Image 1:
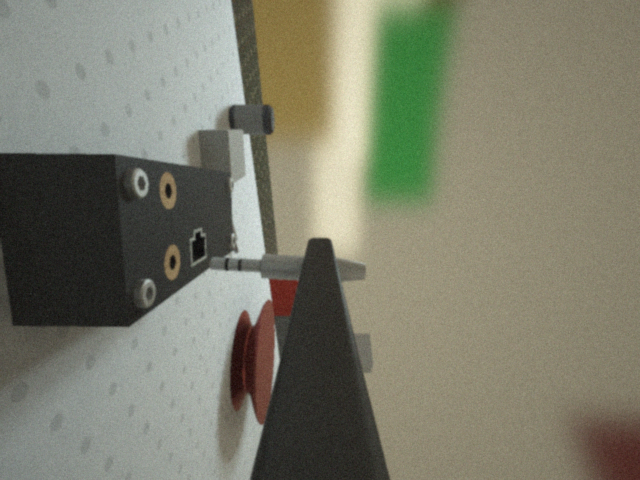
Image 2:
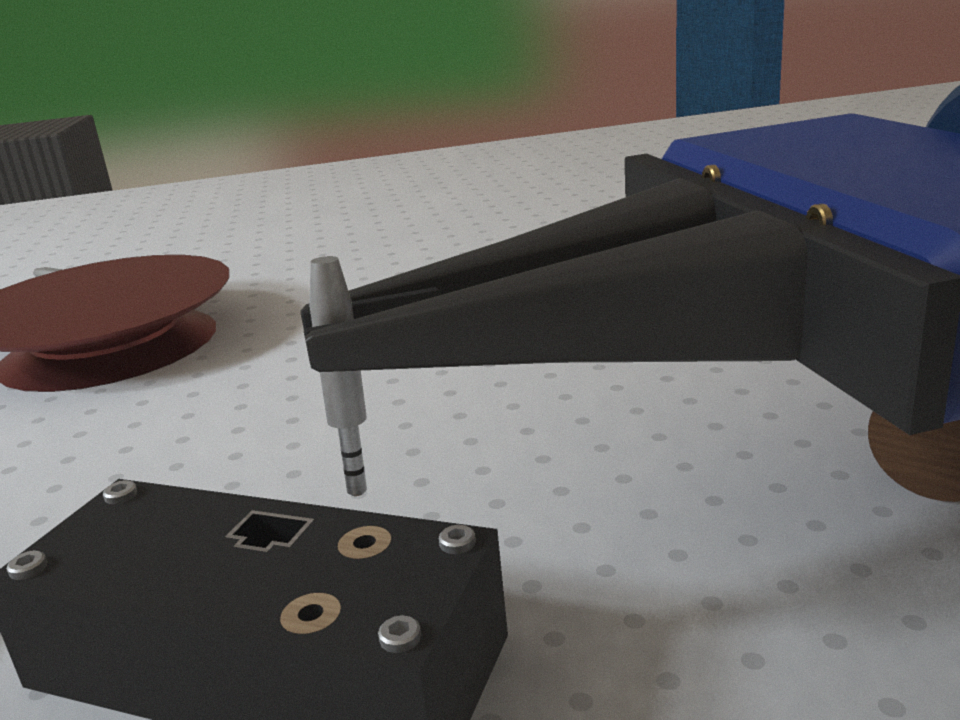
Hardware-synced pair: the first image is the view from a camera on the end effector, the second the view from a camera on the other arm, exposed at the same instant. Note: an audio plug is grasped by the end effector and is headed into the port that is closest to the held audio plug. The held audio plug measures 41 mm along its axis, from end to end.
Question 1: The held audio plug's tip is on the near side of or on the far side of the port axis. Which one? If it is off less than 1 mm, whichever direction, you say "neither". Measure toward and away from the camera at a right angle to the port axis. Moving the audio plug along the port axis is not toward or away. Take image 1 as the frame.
neither
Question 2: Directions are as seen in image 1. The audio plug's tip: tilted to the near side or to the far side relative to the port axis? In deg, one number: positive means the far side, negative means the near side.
0
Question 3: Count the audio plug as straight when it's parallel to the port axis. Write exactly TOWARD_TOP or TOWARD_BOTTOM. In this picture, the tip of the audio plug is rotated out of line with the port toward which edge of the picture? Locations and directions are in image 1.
TOWARD_TOP
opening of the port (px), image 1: [172, 262]
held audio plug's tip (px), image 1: [210, 263]
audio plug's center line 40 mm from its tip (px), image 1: [359, 271]
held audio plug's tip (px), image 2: [357, 492]
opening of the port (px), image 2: [364, 541]
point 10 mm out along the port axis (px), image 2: [356, 494]
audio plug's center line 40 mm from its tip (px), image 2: [325, 268]
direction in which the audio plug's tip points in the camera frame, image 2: [0.07, 0.93, 0.37]
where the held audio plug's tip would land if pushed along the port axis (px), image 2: [365, 541]
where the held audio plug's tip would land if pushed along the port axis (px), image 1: [172, 263]
